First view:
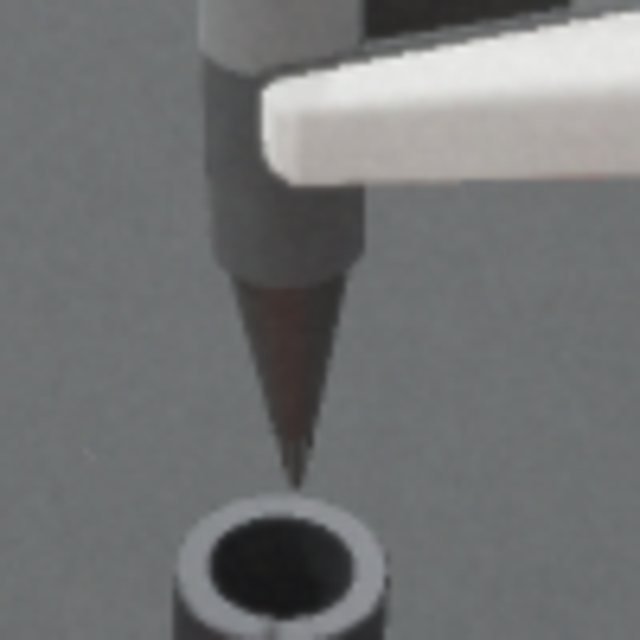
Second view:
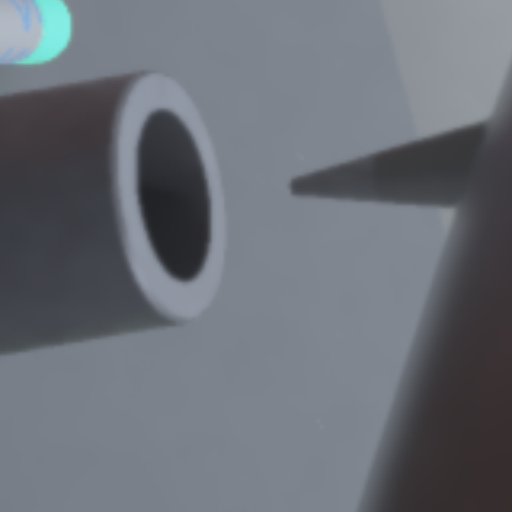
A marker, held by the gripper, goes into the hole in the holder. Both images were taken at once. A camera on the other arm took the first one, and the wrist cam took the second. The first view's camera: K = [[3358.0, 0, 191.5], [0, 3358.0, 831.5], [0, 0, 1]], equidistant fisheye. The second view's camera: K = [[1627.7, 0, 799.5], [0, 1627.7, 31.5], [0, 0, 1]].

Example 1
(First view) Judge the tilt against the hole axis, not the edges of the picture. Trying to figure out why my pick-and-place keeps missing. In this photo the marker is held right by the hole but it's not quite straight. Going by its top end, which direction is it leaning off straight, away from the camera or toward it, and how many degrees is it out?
Away from the camera, 3.6°
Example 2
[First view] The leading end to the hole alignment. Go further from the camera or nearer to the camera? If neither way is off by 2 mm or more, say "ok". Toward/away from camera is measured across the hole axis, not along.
ok
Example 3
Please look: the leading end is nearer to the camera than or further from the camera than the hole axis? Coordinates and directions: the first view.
further
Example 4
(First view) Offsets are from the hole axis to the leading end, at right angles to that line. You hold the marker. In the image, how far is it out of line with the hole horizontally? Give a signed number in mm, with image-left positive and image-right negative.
-1.1 mm
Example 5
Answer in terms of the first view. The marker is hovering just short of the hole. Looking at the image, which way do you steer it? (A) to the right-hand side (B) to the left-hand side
B
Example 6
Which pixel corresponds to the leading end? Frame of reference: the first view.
(296, 485)
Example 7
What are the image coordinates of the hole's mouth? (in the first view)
(281, 566)
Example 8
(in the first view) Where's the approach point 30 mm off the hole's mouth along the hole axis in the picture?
(292, 344)
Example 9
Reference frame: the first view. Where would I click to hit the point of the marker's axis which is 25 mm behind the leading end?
(289, 283)
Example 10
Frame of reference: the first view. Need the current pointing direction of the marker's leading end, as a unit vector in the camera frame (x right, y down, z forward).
[0.05, 0.70, 0.71]
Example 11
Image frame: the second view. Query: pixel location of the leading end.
(292, 187)
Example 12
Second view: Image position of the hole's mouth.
(175, 194)
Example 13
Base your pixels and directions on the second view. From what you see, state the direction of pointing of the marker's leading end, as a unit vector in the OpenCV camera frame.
[-0.99, 0.11, -0.05]
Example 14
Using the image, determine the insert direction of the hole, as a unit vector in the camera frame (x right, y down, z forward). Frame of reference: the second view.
[-0.98, 0.17, 0.02]
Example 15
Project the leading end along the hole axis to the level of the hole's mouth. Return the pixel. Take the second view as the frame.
(172, 208)
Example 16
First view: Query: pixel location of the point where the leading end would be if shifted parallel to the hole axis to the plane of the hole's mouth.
(292, 560)
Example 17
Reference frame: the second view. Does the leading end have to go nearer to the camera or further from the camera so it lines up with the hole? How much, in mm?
1.1 mm further
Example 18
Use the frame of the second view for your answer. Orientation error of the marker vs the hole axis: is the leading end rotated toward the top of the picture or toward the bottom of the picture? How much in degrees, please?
3.6° up
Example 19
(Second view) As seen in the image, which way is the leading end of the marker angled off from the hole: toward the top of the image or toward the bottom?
top
